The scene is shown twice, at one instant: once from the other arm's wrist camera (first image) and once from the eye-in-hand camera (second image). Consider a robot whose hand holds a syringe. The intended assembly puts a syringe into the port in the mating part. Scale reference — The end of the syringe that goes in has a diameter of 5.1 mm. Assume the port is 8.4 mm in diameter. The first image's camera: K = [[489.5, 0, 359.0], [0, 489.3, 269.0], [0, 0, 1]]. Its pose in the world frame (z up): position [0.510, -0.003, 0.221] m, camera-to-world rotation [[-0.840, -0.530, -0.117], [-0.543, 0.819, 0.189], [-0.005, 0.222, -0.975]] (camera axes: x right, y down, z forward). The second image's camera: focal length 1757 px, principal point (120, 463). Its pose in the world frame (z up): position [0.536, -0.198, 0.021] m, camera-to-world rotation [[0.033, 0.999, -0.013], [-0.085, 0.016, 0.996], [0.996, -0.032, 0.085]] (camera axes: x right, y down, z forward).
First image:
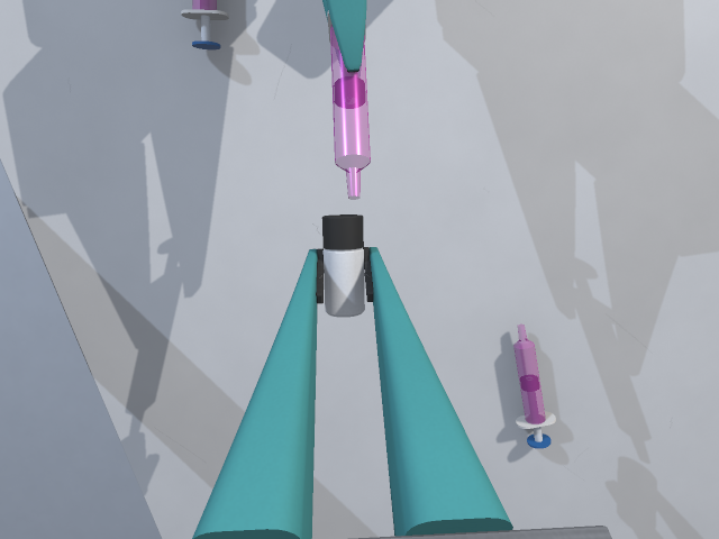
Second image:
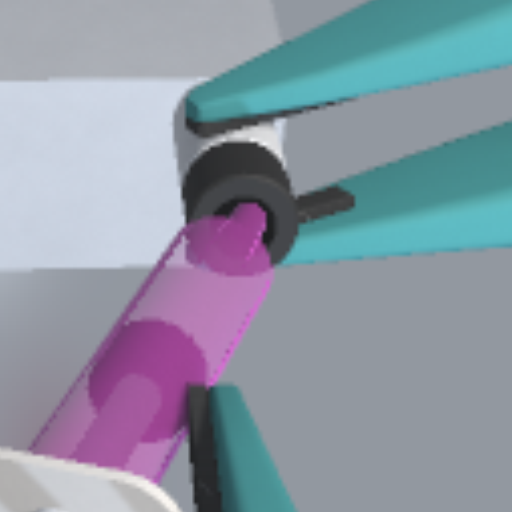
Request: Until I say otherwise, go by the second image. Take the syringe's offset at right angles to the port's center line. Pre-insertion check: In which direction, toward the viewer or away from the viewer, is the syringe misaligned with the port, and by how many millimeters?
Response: Toward the viewer, 3.9 mm

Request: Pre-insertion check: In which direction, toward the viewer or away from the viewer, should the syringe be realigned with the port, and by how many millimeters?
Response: Away from the viewer, 3.9 mm
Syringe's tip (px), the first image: (354, 197)
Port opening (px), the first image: (342, 215)
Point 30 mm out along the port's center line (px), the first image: (340, 124)
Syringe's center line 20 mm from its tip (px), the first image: (351, 142)
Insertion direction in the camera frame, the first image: [0.02, 0.99, 0.16]
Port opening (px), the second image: (243, 227)
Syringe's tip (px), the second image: (250, 218)
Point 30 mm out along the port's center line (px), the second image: (267, 347)
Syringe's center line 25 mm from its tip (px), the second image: (188, 317)
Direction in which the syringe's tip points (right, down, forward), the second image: [0.33, -0.53, 0.78]
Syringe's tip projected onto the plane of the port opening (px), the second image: (245, 197)
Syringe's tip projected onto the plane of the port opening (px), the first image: (354, 215)
